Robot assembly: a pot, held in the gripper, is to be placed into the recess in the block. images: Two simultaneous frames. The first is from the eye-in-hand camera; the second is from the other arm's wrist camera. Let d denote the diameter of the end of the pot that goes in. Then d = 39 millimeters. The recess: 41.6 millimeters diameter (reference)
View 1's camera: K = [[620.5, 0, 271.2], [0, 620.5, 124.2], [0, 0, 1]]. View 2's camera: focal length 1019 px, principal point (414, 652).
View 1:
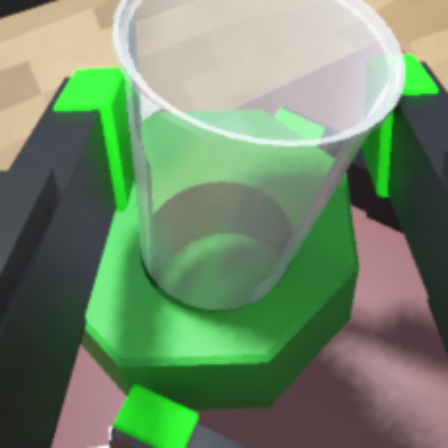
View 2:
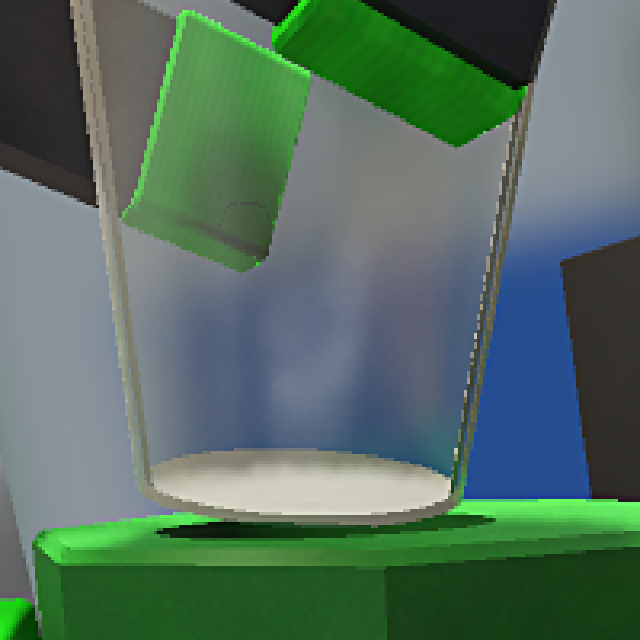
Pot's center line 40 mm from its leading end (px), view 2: (310, 117)
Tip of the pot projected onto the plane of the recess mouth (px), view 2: (304, 525)
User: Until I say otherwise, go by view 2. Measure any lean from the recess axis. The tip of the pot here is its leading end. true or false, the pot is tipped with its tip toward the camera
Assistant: false
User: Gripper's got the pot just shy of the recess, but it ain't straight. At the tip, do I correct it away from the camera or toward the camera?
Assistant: Toward
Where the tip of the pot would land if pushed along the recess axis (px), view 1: (217, 251)
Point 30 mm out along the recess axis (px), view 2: (314, 268)
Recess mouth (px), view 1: (217, 241)
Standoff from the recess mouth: 5 mm
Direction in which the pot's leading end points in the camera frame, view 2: [-0.06, 0.93, 0.37]
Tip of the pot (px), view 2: (302, 486)
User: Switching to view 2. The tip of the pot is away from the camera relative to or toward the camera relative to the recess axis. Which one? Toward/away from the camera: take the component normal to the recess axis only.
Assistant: Toward
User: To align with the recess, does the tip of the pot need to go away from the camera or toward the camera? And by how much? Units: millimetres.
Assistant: Away, 1 mm
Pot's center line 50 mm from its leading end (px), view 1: (247, 105)
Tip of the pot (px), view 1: (216, 241)
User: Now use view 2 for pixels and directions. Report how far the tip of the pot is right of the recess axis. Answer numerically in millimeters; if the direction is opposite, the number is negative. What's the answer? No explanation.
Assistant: -3
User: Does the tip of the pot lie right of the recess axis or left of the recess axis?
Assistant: Left
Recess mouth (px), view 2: (327, 524)
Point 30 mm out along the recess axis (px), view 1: (208, 171)
